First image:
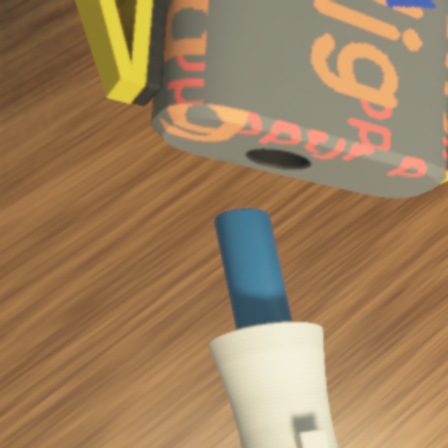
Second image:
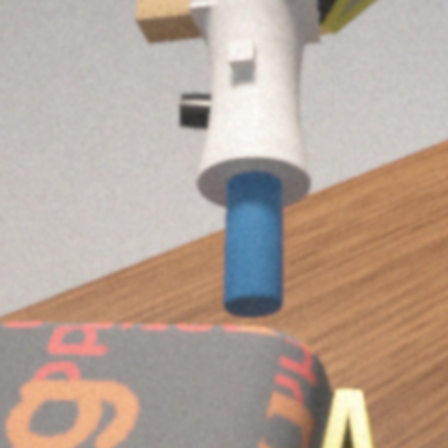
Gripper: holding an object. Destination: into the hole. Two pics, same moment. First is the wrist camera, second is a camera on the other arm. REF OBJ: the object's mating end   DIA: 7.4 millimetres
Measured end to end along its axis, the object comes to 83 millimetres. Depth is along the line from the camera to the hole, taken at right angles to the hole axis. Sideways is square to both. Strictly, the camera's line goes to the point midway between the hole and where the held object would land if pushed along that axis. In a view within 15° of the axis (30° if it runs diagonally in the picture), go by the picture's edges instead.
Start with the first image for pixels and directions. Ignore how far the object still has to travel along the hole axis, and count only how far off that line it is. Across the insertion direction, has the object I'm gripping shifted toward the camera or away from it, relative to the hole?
It has shifted toward the camera.
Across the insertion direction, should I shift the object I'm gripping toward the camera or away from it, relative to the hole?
I should shift it away from the camera.
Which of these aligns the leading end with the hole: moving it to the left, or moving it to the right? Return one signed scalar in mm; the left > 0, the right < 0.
-4.4
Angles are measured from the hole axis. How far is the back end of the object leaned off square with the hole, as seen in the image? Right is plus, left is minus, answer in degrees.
13°
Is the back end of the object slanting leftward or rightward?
It slants rightward.
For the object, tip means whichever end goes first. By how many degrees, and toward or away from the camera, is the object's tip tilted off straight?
7 degrees, away from the camera.
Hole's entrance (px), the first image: [279, 159]
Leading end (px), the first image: [242, 217]
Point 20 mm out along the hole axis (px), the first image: [272, 292]
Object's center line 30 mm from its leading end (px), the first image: [284, 418]
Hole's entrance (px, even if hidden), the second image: [195, 371]
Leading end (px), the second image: [253, 307]
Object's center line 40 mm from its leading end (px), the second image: [256, 58]
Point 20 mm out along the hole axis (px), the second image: [237, 239]
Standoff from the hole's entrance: 9.7 mm
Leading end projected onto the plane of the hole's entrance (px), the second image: [234, 374]
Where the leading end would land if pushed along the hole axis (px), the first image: [245, 152]
